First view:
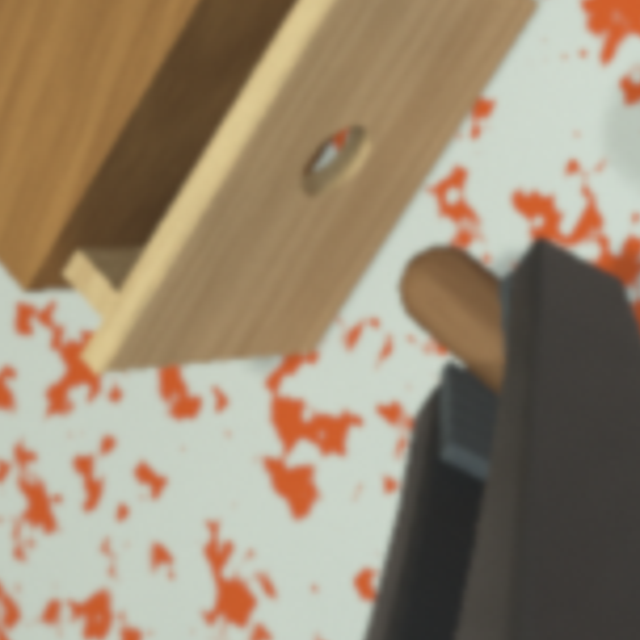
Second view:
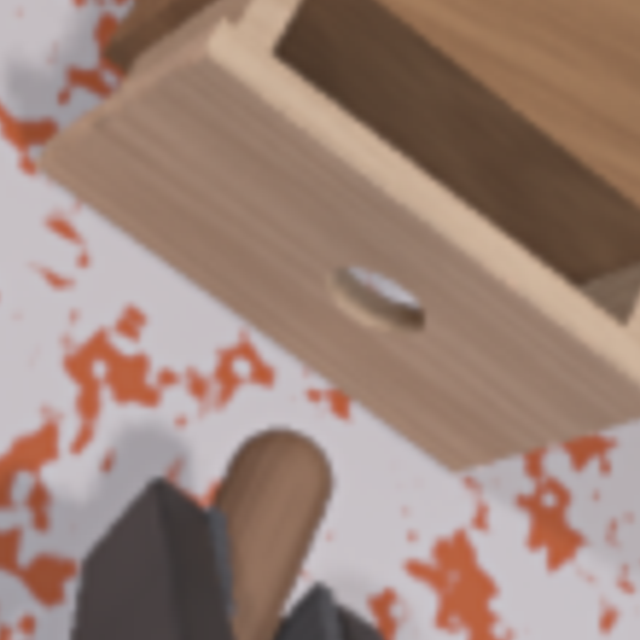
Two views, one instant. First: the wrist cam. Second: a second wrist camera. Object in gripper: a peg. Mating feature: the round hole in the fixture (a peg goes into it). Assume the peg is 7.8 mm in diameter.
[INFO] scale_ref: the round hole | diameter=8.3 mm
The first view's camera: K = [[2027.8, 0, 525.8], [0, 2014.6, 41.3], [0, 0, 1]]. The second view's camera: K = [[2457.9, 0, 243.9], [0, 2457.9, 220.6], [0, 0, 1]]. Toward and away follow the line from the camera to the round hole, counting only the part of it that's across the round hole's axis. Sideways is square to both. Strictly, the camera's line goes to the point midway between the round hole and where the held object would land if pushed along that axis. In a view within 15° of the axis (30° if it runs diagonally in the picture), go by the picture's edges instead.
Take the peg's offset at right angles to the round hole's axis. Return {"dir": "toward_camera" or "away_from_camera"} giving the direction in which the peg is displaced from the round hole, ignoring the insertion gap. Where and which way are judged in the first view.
{"dir": "toward_camera"}

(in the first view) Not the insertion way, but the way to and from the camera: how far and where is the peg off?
1.1 mm too close to the camera

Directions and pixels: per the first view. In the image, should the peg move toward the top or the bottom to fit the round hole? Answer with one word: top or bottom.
top

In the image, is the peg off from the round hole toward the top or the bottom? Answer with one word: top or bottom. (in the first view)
bottom

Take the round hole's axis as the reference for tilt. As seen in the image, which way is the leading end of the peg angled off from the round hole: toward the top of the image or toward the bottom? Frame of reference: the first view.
bottom

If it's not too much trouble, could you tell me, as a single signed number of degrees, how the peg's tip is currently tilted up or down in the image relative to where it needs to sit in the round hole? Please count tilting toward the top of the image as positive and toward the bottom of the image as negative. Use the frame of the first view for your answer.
-4°
